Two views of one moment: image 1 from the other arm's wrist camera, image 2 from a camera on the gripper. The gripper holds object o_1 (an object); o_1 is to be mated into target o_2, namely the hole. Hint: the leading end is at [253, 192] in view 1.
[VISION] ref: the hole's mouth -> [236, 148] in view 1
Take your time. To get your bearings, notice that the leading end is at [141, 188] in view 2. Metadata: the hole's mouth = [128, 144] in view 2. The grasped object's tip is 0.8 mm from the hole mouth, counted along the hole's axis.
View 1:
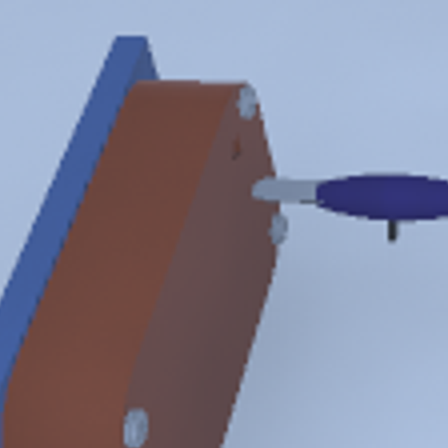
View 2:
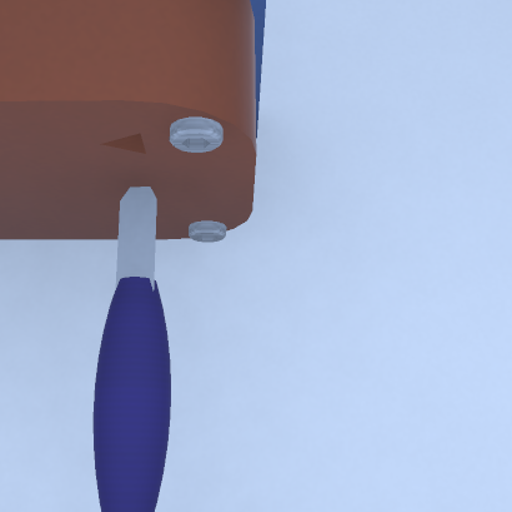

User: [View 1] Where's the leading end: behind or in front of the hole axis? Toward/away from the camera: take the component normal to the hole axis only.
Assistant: Behind
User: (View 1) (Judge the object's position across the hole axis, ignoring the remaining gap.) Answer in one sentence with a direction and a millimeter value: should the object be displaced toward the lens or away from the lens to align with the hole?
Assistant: It should be displaced 7.1 mm toward the lens.
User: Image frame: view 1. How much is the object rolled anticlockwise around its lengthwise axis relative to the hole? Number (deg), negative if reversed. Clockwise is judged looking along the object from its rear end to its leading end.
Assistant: -24
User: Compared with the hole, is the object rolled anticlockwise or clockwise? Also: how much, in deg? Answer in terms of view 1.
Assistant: 24° clockwise
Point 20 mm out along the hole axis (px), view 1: [371, 152]
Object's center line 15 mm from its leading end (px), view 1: [352, 196]
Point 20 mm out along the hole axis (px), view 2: [118, 362]
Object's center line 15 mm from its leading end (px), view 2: [135, 331]
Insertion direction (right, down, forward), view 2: [0.01, -0.94, 0.33]
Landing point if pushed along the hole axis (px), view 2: [141, 181]
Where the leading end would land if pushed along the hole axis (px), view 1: [248, 192]
